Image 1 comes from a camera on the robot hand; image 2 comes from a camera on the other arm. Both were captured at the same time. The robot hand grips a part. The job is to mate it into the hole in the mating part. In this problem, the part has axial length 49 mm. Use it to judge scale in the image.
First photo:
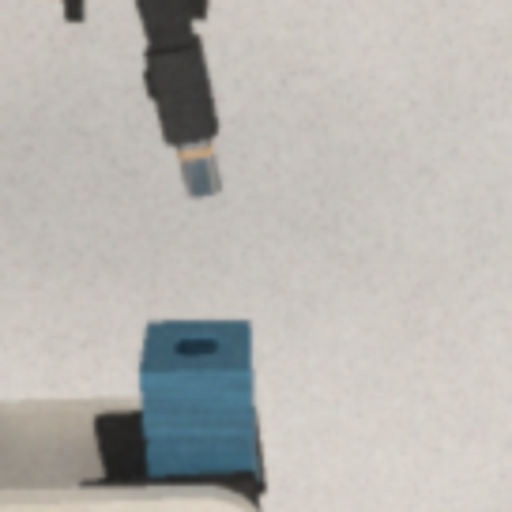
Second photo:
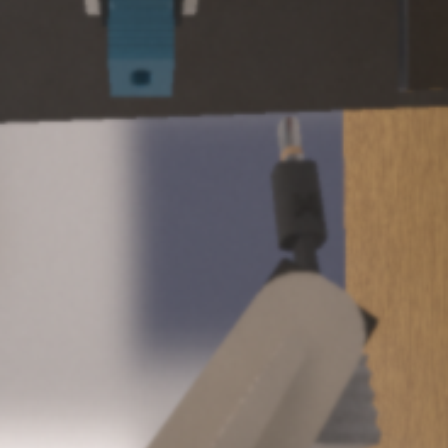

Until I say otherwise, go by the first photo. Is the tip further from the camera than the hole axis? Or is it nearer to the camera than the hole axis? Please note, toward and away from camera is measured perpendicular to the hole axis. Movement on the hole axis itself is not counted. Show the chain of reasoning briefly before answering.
The first photo: tip at (204, 192), hole at (196, 344)
The second photo: tip at (287, 124), hole at (141, 78)
Let g be the gap along the axis, d the offset away from the first photo's camera, and s the offset to the right in the first photo
s ≈ 2.3 mm
In the first photo it looks 20.1 mm out along the axis: 0.83 g + 0.56 d - 0.01 s = 20.1
In the second photo it looks 23.8 mm across the axis (right is positive): 1.0 d + 0.08 s = 23.8
Solving: g = 8.3 mm, d = 23.6 mm
Answer: further
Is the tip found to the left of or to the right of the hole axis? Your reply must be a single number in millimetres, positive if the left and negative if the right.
-2.3
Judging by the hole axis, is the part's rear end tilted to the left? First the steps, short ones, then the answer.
Tip at (204, 192)
20 mm back along its center line: (173, 50)
If it were straight, that would be at (195, 47)
The difference has a component of 22.1 px to the left
At about 8.02 px/mm, that's 22.1 / 8.02 = 2.8 mm
Its rear end leans asin(2.8 / 20) = 8° that way, so its tip points to the right
Answer: yes
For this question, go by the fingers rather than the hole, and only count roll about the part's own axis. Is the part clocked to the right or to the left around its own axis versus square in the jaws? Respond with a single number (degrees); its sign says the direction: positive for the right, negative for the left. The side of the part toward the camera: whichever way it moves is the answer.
-8
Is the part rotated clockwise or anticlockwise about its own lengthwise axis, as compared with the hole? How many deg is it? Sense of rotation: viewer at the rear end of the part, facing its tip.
clockwise, 2 deg
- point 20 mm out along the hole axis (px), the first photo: (185, 190)
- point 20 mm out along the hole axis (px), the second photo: (141, 192)
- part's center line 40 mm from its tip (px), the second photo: (320, 378)
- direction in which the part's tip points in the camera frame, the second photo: [0.00, -0.87, 0.50]
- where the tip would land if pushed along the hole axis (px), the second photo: (283, 79)
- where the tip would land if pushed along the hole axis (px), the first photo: (208, 246)
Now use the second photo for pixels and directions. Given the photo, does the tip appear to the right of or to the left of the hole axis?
right
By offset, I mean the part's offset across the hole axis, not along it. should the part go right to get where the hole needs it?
no
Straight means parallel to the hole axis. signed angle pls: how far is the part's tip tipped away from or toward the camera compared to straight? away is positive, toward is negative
+8°
